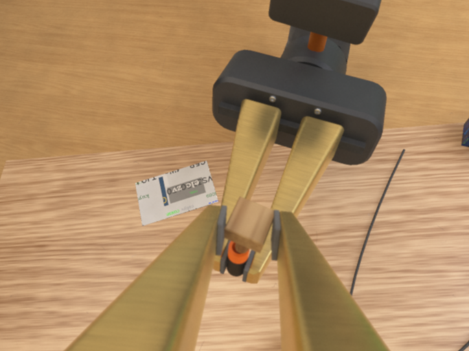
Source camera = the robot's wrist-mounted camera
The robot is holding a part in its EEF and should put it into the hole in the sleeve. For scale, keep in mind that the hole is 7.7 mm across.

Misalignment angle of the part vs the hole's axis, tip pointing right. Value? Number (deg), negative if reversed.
-4

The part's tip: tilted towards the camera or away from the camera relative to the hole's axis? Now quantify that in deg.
away, 4 degrees

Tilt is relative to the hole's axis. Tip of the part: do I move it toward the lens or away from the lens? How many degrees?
Toward the lens, 4°

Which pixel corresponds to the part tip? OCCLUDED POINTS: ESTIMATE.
[241, 247]

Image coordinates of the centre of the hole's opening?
[239, 247]

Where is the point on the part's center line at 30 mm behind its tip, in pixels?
[251, 220]

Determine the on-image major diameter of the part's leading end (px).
11 px

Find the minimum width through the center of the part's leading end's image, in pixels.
10 px

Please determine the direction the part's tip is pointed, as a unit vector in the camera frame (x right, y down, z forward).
[-0.14, 0.59, 0.80]

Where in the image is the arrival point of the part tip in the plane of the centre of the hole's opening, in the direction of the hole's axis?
[241, 248]
